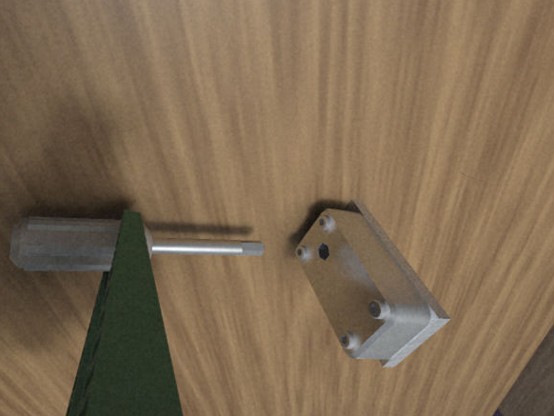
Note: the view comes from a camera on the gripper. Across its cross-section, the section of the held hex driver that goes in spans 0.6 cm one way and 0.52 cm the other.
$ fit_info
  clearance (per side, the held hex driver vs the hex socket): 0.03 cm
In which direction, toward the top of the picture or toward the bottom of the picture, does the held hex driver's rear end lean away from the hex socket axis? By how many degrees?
4° down
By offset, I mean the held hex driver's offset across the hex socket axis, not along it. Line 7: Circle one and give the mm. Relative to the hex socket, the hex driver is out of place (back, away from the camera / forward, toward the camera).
Back, away from the camera, 12 mm
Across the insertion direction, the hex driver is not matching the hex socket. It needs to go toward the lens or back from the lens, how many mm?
Toward the lens, 12 mm.
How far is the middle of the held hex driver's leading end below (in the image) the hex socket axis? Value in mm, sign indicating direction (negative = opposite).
1
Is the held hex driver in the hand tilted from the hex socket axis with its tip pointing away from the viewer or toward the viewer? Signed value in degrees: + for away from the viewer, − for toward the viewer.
-2
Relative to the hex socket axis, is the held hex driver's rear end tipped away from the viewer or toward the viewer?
away
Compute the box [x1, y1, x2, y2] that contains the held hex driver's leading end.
[257, 241, 264, 255]
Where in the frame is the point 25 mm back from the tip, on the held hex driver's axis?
(203, 246)
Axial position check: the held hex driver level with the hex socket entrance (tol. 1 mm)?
no
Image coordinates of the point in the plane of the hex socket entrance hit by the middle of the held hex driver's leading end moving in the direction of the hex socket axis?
(303, 252)
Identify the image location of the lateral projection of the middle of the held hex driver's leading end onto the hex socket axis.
(278, 246)
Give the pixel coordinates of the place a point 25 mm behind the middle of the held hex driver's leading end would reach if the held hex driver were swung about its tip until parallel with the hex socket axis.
(205, 242)
